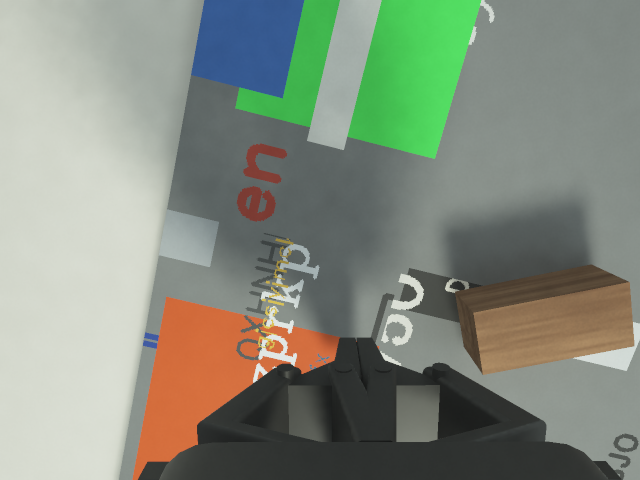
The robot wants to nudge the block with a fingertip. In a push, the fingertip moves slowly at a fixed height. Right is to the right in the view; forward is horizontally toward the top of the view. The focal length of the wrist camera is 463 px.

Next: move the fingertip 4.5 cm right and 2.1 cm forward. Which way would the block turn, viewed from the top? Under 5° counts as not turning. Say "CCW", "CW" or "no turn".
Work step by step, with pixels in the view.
The push goes from (355, 370) to (501, 308).
In the view, it goes mostly right.
The center of mass is at (539, 317). Projected to the push's height, it's at (543, 320).
The push's line passes above the center of mass.
Pushing right, above the center of mass, turns it clockwise.
Answer: CW
